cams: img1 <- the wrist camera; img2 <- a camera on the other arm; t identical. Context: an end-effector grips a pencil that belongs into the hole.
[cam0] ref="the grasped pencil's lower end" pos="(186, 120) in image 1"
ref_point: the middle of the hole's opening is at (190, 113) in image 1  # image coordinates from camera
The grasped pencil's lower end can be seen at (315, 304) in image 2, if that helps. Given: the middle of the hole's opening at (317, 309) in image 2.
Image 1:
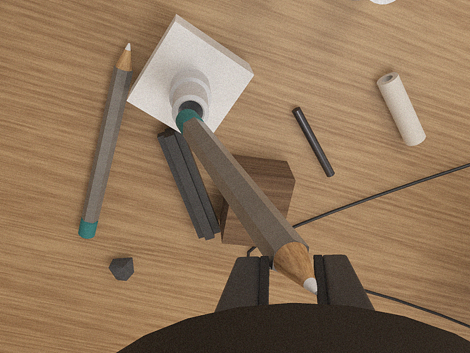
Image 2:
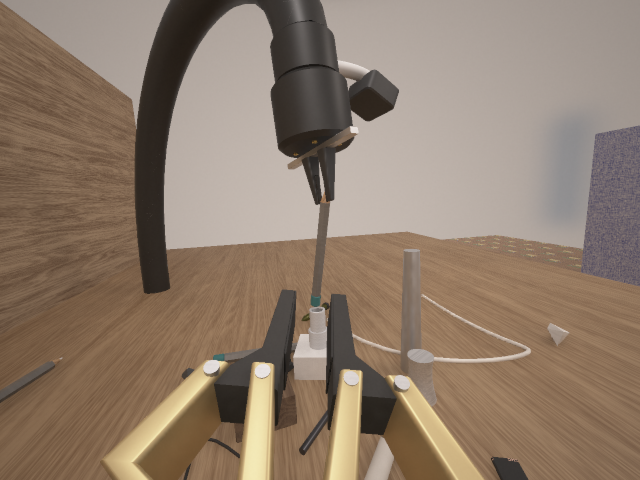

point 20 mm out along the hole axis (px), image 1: (190, 128)
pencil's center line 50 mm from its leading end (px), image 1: (217, 160)
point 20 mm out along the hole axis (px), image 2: (316, 292)
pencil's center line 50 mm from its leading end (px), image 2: (319, 263)
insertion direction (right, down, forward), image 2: [0.04, 0.99, 0.16]
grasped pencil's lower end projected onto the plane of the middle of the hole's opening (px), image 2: (315, 309)
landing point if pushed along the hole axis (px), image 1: (186, 116)

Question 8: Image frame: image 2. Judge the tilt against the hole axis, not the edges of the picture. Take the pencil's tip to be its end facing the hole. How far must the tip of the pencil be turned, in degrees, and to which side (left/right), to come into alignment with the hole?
7 degrees, right

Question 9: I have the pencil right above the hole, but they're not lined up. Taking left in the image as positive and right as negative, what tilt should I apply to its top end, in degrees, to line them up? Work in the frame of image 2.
7°

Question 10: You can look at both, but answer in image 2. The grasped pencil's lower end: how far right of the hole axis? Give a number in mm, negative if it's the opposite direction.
-2

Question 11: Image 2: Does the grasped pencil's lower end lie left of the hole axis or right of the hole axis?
left

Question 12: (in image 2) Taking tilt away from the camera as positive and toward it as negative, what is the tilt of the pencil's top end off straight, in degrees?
-11°

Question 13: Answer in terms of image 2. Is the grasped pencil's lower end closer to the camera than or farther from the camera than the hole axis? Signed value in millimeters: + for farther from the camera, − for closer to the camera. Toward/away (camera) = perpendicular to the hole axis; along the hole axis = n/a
+1

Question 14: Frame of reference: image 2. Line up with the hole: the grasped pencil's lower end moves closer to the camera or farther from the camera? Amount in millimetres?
closer, 1 mm

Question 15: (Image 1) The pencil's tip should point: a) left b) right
b

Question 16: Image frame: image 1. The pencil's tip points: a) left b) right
a

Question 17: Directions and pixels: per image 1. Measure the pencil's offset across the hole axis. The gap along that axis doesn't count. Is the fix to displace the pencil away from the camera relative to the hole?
No

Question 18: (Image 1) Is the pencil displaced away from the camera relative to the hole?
Yes
